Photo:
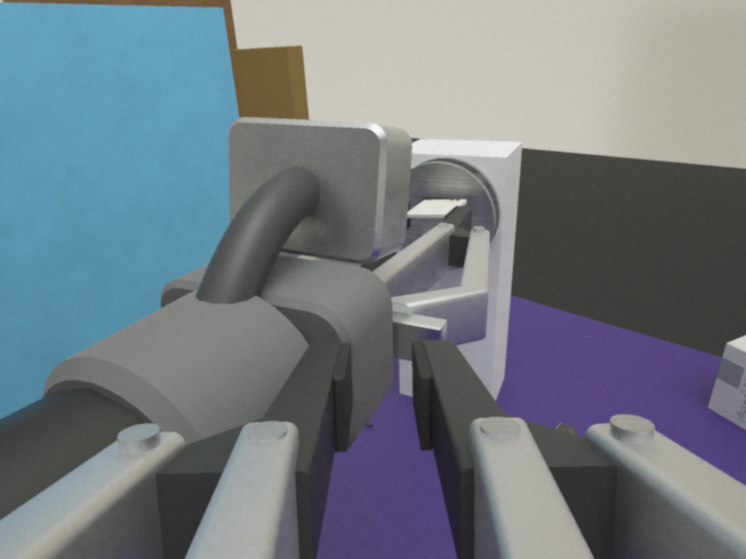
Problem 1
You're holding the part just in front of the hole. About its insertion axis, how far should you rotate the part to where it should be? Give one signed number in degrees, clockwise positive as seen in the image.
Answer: +5°

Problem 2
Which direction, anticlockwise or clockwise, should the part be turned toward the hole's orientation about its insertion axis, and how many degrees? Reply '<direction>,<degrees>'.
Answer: clockwise,5

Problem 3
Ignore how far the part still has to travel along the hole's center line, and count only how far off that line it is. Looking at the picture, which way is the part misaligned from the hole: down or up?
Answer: Up

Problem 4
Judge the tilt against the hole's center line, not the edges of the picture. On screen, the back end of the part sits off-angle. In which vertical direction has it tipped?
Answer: Up

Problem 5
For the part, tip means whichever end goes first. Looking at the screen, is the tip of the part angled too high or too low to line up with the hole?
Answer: Too low

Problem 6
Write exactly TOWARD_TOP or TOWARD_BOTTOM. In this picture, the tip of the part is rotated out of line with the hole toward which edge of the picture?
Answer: TOWARD_BOTTOM

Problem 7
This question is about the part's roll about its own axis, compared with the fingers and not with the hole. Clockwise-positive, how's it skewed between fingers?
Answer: -5°

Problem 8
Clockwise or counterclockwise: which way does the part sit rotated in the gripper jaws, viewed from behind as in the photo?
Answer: Counterclockwise

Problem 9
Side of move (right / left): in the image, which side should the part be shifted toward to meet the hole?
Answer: Left
